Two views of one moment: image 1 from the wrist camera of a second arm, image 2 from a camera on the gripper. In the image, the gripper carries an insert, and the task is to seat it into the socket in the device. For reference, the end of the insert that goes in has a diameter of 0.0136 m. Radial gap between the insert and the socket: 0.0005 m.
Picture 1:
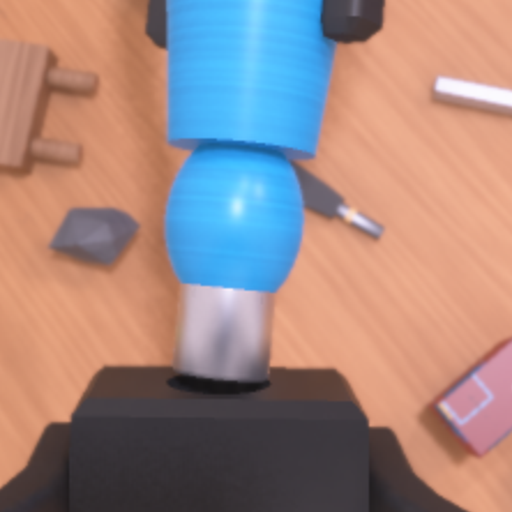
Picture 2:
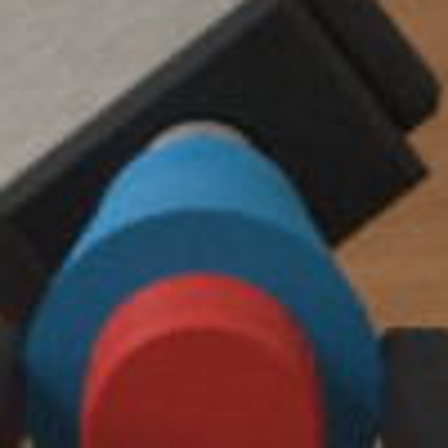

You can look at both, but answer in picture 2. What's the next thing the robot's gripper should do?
Tilt the insert's tail end 8° up in the image, pivoting on its tip. Then guide it straight in.
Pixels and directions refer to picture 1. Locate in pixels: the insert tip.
(219, 375)
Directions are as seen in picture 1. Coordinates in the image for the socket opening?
(218, 382)
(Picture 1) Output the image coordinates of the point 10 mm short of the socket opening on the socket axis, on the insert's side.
(219, 309)
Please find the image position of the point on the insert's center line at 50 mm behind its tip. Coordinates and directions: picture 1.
(252, 27)
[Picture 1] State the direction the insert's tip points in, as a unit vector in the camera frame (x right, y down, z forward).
[-0.10, 0.98, -0.18]
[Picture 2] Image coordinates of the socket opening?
(204, 187)
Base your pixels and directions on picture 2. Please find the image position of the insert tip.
(202, 188)
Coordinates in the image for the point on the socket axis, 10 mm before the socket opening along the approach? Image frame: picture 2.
(204, 200)
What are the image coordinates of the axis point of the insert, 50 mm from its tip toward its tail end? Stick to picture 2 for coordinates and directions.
(202, 365)
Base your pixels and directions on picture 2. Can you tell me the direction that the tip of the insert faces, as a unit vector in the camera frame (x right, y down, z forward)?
[0.03, -0.02, 1.00]
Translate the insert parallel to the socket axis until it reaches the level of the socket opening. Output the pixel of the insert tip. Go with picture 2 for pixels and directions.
(202, 187)
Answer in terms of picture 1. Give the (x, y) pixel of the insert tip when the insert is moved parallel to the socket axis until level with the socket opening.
(219, 382)
